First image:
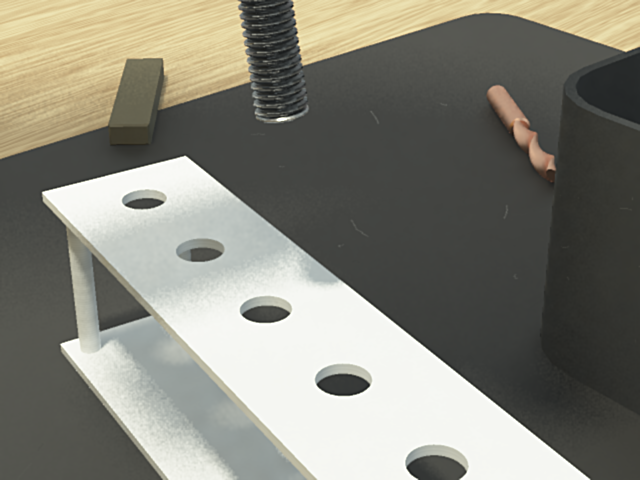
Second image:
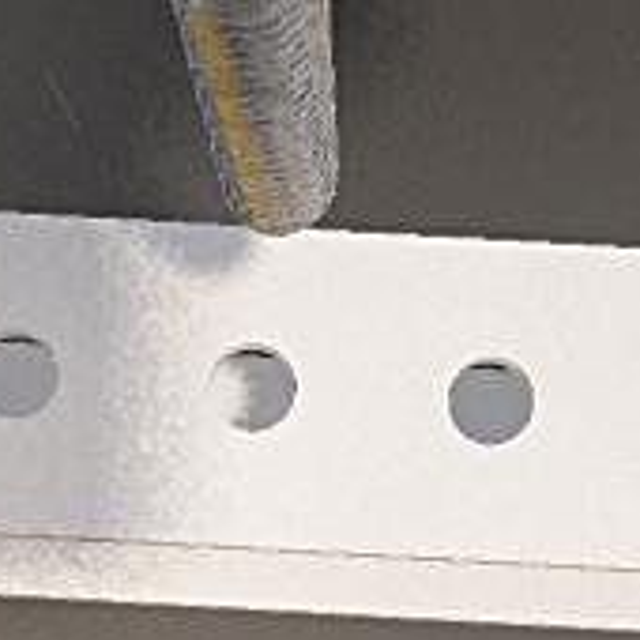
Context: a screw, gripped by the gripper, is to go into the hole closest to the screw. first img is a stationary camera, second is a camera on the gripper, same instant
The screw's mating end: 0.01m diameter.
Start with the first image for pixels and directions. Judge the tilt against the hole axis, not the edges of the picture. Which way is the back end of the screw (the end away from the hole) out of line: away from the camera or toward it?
Away from the camera
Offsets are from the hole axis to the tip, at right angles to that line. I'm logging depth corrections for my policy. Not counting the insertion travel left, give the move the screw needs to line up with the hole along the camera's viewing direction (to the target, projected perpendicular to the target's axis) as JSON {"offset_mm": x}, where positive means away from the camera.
{"offset_mm": -2}
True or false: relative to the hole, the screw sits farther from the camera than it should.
True
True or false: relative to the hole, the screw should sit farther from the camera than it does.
False
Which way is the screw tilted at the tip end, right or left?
Right
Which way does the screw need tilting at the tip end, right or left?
Left
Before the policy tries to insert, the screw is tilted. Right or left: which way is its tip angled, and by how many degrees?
Right, 7 degrees
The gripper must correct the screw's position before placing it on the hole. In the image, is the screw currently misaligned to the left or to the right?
To the right
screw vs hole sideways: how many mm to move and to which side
4 mm, left
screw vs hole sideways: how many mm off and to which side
4 mm, right
